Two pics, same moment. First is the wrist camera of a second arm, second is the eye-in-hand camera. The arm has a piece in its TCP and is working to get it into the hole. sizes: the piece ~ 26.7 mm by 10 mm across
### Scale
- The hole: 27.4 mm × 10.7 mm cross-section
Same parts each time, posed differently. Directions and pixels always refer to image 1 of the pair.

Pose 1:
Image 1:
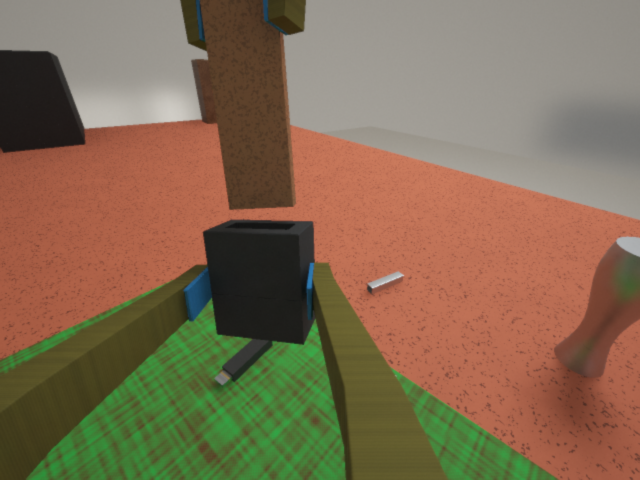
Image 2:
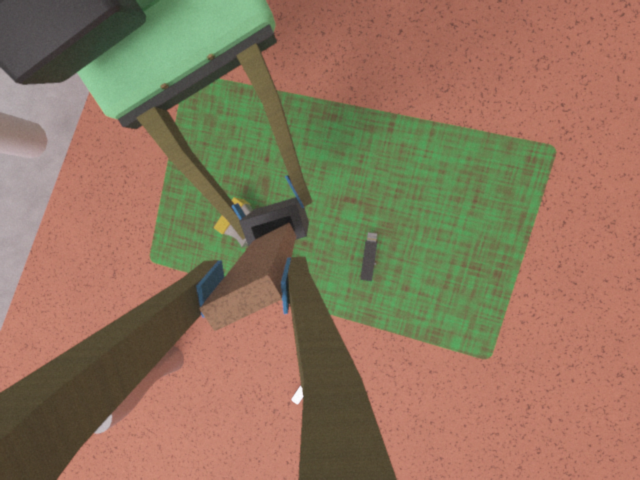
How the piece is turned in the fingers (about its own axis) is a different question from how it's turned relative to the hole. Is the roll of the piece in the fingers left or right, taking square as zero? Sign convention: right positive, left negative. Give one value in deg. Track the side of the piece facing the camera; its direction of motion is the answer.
+24
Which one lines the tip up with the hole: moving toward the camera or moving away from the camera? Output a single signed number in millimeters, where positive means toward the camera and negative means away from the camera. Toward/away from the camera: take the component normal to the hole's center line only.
+5
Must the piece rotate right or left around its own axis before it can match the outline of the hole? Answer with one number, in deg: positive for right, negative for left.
-10
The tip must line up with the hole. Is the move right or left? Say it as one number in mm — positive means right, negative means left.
-2
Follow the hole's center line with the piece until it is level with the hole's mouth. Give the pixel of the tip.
[265, 222]

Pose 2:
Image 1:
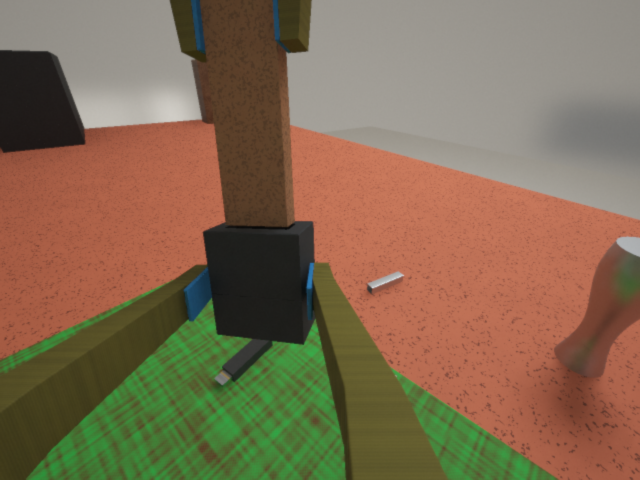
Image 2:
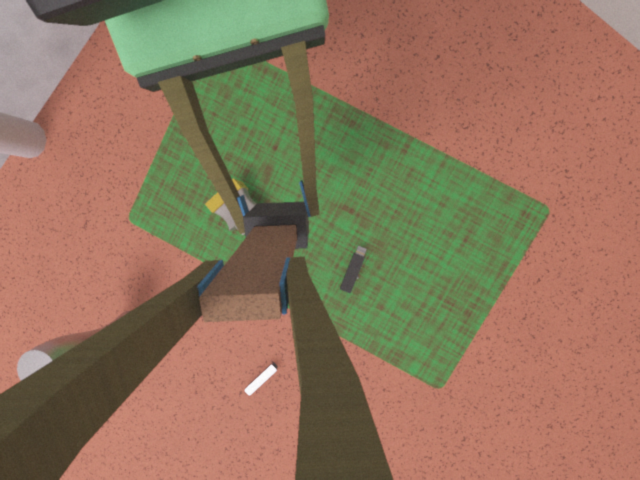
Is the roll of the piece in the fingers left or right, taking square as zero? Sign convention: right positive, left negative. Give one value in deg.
0
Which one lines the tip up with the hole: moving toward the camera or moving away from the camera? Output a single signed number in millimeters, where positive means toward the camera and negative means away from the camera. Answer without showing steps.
0
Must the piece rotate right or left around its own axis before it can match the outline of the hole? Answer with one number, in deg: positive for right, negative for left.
0
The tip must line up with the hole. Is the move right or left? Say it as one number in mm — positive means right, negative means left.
0
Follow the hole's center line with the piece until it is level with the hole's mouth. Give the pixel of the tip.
[260, 225]

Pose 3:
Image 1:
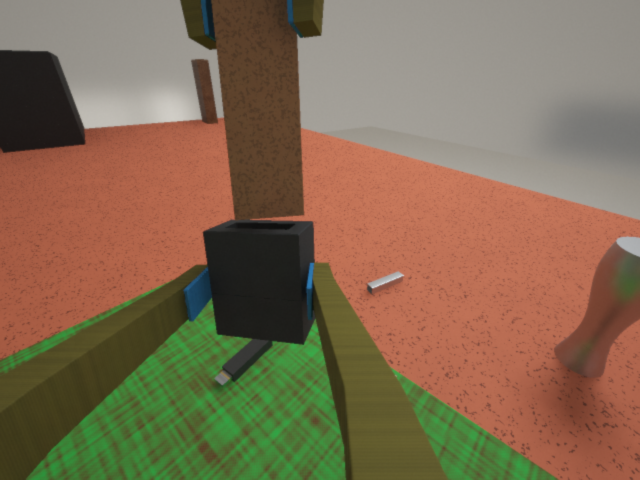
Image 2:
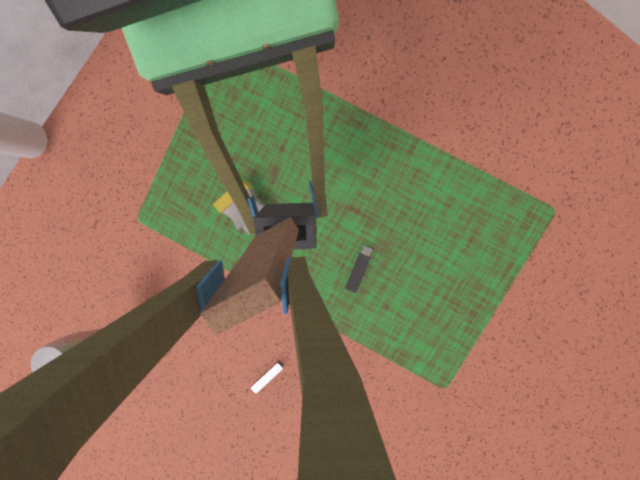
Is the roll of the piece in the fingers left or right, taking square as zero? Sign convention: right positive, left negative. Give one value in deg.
+27
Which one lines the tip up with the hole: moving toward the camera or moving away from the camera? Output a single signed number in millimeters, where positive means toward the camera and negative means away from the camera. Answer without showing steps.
-3
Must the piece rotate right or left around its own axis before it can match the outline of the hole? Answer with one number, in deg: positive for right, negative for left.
-27
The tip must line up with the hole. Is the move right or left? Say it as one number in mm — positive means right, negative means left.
-4
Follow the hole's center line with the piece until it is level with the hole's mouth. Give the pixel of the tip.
[270, 226]

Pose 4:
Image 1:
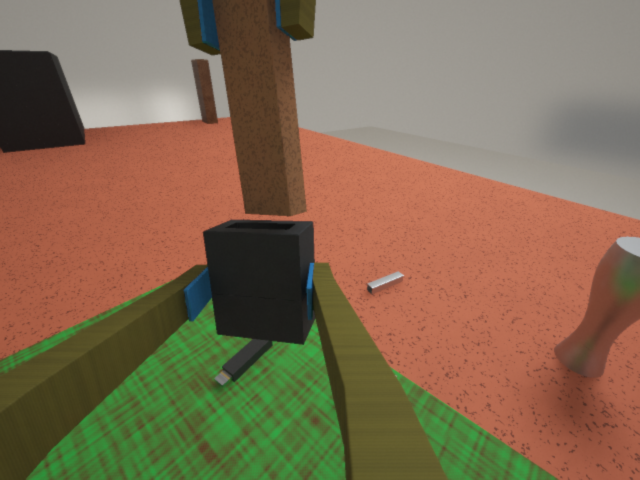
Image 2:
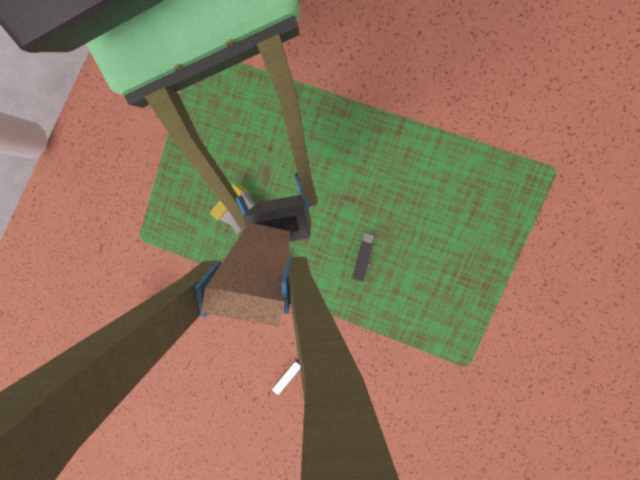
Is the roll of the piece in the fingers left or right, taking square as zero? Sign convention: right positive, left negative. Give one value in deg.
-16
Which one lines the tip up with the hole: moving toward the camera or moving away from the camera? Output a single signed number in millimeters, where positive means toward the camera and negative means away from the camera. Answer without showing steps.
0
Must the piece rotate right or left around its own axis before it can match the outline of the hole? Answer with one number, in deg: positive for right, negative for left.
+24
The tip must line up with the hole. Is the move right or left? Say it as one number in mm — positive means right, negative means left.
-6
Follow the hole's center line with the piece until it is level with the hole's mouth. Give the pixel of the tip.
[275, 224]

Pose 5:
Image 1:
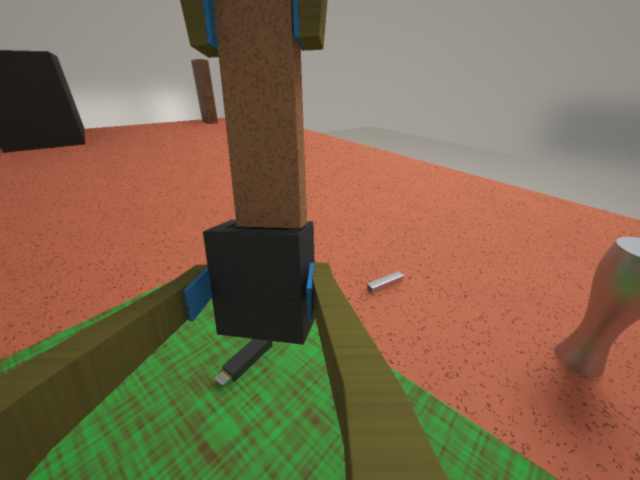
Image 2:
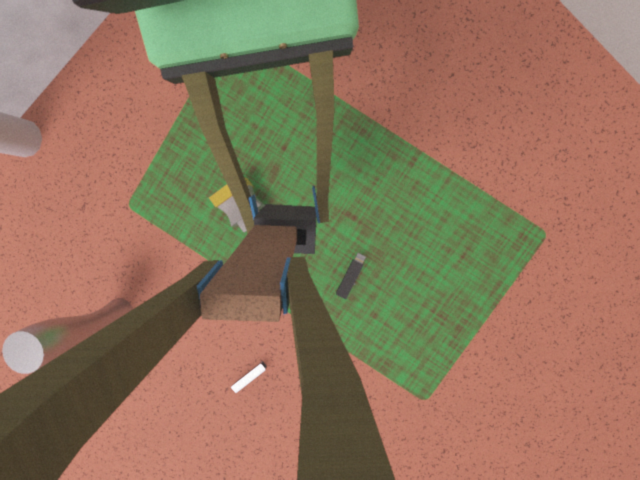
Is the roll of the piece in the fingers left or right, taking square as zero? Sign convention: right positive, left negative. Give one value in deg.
-5
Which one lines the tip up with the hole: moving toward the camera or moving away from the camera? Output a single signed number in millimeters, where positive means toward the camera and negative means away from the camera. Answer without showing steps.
-4
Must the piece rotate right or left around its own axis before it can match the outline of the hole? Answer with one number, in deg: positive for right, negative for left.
0
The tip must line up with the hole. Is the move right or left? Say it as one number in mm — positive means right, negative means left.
-5
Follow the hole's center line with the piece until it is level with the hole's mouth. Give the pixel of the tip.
[272, 227]
